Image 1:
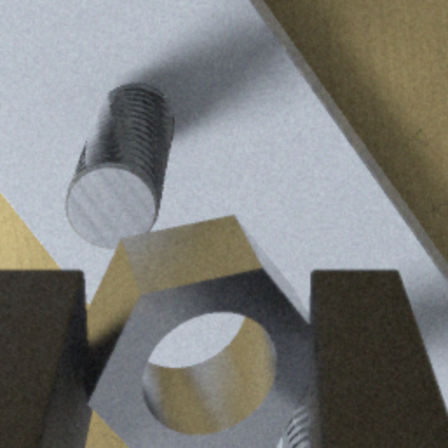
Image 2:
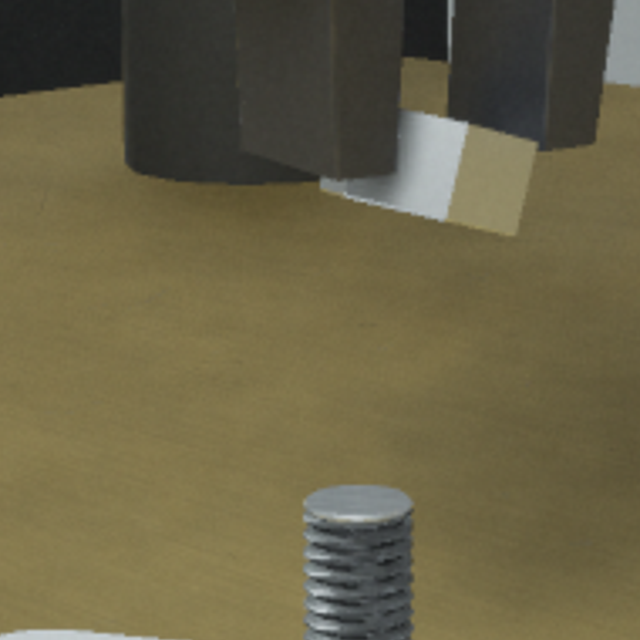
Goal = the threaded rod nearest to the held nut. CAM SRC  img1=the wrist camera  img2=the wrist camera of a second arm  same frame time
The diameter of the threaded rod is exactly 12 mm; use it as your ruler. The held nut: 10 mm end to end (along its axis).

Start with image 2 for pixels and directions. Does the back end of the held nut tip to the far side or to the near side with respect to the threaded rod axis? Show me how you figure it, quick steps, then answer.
If it were straight, the held nut would be seen about 79° from end-on
It's seen about 89° from end-on
Its back end leans 89 - 79 = 10° to the far side, so its leading end points to the near side
Answer: Far side

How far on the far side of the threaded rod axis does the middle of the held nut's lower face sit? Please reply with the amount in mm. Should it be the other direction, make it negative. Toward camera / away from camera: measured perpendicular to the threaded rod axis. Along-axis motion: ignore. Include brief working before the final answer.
Image 2: leading end at (416,213), threaded rod at (358,499)
Image 1: leading end at (186,311), threaded rod at (111,208)
Let g be the gap along the axis, d the offset away from image 2's camera, and s the offset to the right in image 2
s ≈ 6.1 mm
In image 2 it looks 30.5 mm out along the axis: 0.95 g + 0.3 d = 30.5
In image 1 it looks 7.7 mm out along the axis: 0.48 g - 0.8 d + 0.36 s = 7.7
Solving: g = 28.8 mm, d = 10.4 mm
Answer: 10.4

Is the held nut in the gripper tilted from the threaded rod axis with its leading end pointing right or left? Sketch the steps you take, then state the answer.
Leading end at (416,213)
10 mm back along its center line: (437,121)
If it were straight, that would be at (416,120)
The difference has a component of 21.3 px right
At about 9.44 px/mm, that's 21.3 / 9.44 = 2.3 mm
Its back end leans asin(2.3 / 10) = 13° that way, so its leading end points left
Answer: Left

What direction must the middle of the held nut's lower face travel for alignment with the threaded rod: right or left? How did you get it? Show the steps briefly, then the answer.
Leading end at (416,213), threaded rod at (358,499)
Gap along the axis ≈ 28.8 mm
Pushed straight on, it lands at (415,471)
Its miss has a component of 57.0 px right
Scale that way ≈ 9.29 px/mm
Offset = 57.0 / 9.29 = 6.1 mm
Answer: Left
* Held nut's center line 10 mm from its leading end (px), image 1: (210,373)
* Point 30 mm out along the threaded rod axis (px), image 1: (70,353)
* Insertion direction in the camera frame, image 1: [0.00, -0.24, 0.97]
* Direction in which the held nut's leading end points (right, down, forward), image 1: [-0.28, -0.24, 0.93]
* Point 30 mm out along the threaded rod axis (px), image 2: (357,220)
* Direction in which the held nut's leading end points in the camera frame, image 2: [-0.23, 0.97, 0.08]
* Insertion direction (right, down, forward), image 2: [-0.01, 0.96, 0.26]
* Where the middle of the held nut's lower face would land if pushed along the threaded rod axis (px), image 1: (201,179)
